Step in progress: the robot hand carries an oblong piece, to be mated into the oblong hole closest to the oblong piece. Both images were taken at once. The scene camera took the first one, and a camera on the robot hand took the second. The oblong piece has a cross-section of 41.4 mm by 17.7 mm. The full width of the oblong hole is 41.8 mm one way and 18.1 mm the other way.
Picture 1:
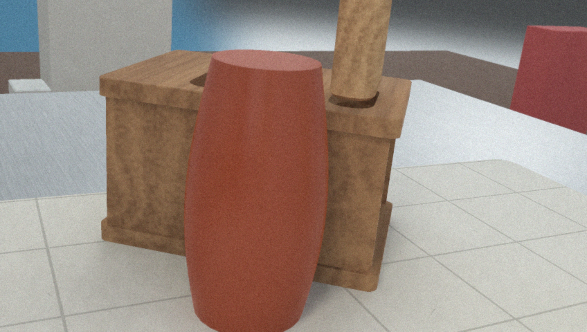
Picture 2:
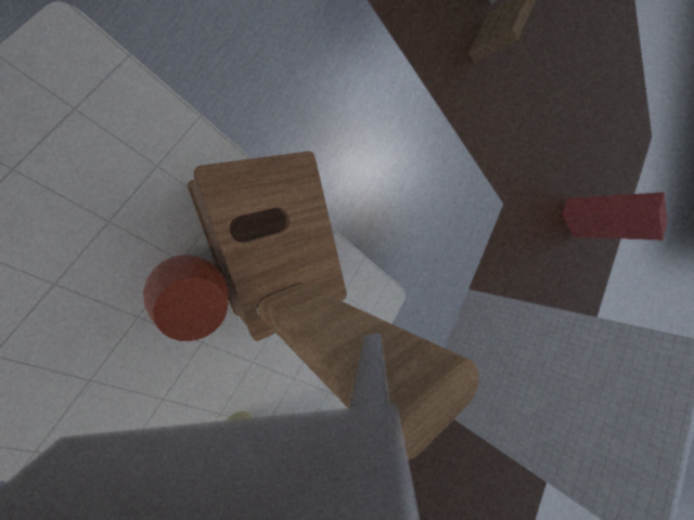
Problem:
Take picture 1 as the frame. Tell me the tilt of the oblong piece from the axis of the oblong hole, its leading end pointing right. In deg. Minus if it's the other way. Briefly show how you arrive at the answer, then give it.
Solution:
Leading end at [355, 89]
30 mm back along its center line: [365, 15]
If it were straight, that would be at [365, 15]
The difference has a component of 0.0 px left
At about 2.56 px/mm, that's 0.0 / 2.56 = 0.0 mm
Its rear end leans asin(0.0 / 30) = 0° that way
Answer: 0
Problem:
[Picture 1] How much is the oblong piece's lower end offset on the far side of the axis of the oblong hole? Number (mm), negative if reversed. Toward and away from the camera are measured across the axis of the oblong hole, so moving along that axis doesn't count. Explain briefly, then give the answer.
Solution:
Picture 1: leading end at [355, 89], oblong hole at [355, 96]
Picture 2: leading end at [285, 301], oblong hole at [284, 300]
Let g be the gap along the axis, d the offset away from picture 1's camera, and s the offset to the right in picture 1
s ≈ 0.0 mm
In picture 1 it looks 2.6 mm out along the axis: 0.98 g + 0.22 d = 2.6
In picture 2 it looks 0.0 mm across the axis (down is positive): -0.87 d + 0.5 s = 0.0
Solving: g = 2.7 mm, d = 0.0 mm
Answer: 0.0
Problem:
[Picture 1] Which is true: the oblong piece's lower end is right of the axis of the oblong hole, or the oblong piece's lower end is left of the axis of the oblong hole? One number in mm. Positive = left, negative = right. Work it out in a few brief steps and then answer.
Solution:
Leading end at [355, 89], oblong hole at [355, 96]
Gap along the axis ≈ 2.7 mm
Pushed straight in, it lands at [354, 96]
Its miss has a component of 0.1 px left
Scale that way ≈ 2.45 px/mm
Offset = 0.1 / 2.45 = 0.0 mm
Answer: 0.0
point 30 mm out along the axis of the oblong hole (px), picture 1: [364, 22]
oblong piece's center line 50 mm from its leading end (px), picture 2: [316, 322]
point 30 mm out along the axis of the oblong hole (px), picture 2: [301, 311]
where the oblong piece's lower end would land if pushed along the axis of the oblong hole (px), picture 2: [284, 300]
